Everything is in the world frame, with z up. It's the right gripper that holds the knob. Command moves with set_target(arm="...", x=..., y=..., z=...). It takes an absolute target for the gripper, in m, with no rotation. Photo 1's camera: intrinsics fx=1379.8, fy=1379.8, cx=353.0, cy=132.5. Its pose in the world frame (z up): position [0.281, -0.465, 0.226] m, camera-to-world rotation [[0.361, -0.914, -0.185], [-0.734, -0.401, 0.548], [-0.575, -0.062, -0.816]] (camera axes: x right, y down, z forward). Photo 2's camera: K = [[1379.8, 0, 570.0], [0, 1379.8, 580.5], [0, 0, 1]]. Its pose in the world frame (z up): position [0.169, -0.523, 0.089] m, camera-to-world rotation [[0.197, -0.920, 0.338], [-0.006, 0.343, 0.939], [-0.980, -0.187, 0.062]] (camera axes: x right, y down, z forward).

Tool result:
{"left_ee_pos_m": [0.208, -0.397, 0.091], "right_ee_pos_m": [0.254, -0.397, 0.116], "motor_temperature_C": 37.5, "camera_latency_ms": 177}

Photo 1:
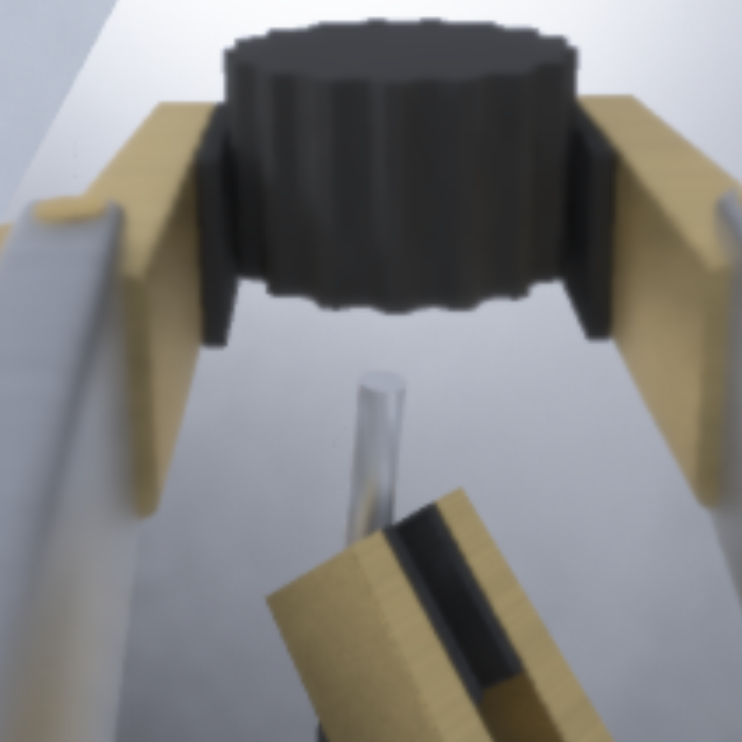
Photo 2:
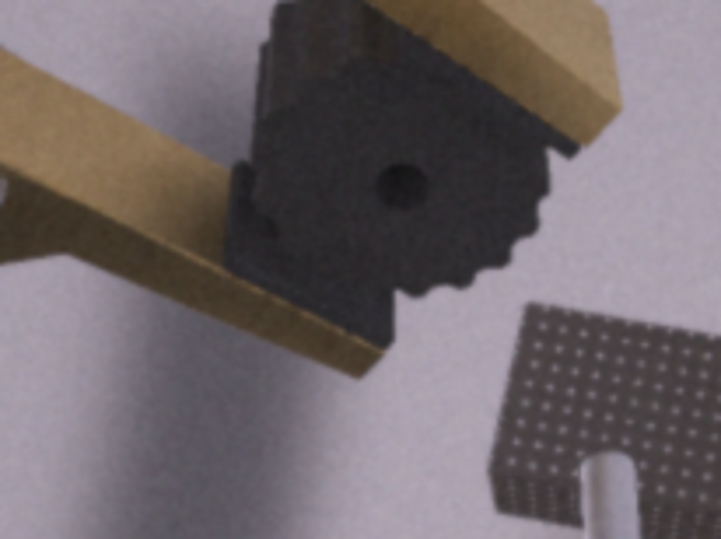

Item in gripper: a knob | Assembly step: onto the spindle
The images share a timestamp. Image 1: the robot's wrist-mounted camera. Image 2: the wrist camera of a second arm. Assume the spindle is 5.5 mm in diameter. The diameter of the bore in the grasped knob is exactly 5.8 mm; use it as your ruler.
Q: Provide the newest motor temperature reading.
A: 37.5 C
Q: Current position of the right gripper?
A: [0.254, -0.397, 0.116]
